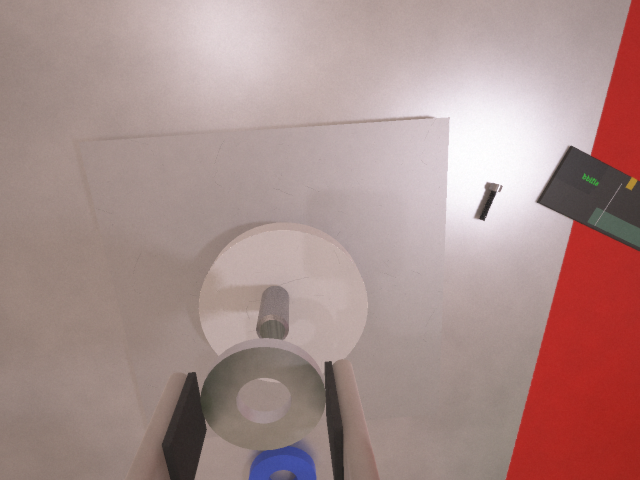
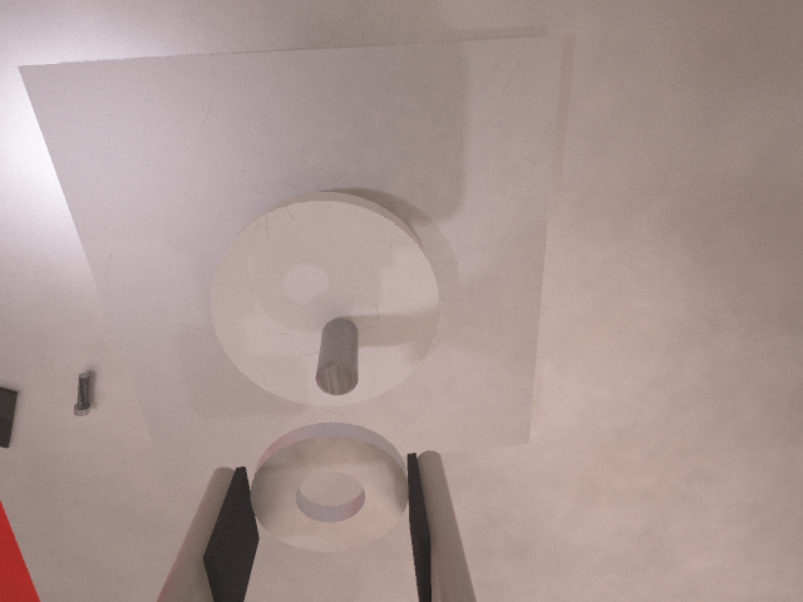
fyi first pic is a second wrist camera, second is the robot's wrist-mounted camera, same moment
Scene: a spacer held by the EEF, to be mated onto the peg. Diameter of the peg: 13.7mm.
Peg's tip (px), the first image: [272, 331]
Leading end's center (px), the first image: [265, 390]
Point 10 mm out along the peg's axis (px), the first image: [271, 344]
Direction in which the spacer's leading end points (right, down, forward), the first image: [-0.07, -0.29, 0.96]
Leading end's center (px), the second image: [331, 481]
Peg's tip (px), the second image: [336, 381]
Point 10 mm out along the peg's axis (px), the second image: [335, 400]
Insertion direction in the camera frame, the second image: [-0.08, -0.41, 0.91]
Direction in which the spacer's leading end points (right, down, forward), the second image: [-0.08, -0.41, 0.91]
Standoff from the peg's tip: 39.1 mm
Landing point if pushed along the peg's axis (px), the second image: [338, 387]
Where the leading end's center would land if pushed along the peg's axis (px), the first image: [271, 325]
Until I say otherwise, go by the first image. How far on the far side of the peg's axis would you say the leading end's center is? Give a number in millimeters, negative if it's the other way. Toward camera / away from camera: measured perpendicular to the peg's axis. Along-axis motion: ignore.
-2.6
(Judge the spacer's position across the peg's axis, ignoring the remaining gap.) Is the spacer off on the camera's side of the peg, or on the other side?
the camera's side
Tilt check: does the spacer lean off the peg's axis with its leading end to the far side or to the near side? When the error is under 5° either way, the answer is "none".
none
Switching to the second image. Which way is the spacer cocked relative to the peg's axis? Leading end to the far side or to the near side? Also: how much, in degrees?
0°
